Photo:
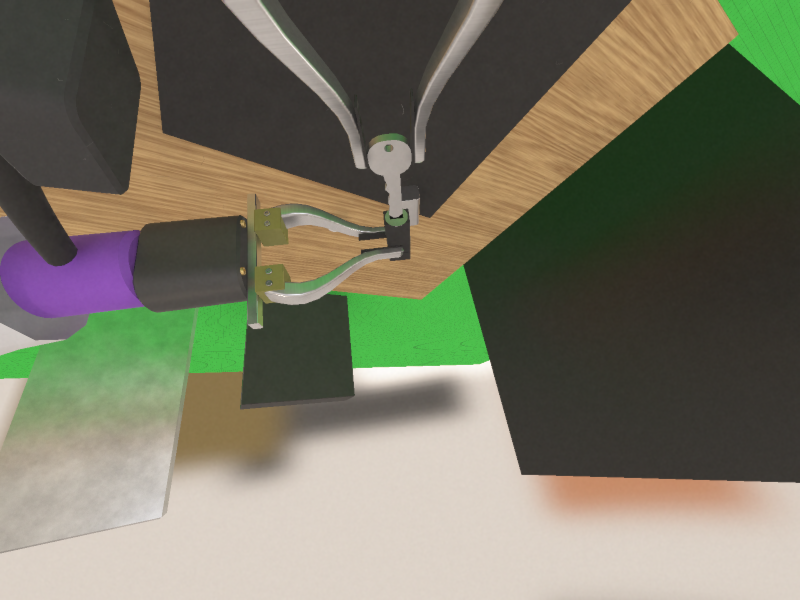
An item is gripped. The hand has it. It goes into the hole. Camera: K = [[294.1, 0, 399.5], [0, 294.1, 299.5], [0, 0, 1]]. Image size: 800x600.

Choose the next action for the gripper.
Shift the item 6.9 mm away from the camera. Then slide it straight in.
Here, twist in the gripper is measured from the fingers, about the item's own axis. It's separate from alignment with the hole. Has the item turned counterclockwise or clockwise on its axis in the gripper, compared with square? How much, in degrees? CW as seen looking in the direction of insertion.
0.0°
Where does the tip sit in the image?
(395, 215)
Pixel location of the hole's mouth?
(396, 216)
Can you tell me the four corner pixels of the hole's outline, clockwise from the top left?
(389, 215), (402, 214), (403, 218), (389, 219)
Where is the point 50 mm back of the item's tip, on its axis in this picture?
(388, 141)
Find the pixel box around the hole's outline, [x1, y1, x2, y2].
[389, 214, 403, 219]
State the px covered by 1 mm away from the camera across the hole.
1.3
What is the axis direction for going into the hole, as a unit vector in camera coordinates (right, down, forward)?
[0.04, 0.36, 0.93]
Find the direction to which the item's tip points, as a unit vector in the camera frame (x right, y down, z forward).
[0.05, 0.35, 0.94]
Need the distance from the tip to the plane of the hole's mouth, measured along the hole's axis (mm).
10.4 mm
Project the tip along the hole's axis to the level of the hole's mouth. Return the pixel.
(396, 226)
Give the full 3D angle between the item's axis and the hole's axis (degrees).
0.9°
